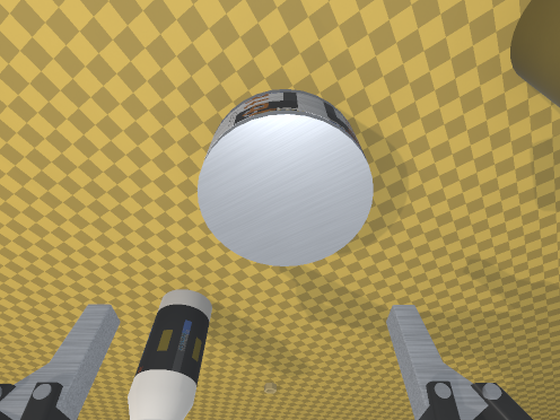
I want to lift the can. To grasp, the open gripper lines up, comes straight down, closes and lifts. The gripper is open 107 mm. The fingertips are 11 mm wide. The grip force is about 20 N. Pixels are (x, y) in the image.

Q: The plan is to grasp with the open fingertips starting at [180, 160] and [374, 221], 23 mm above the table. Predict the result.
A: It's held firmly, and lifts cleanly.
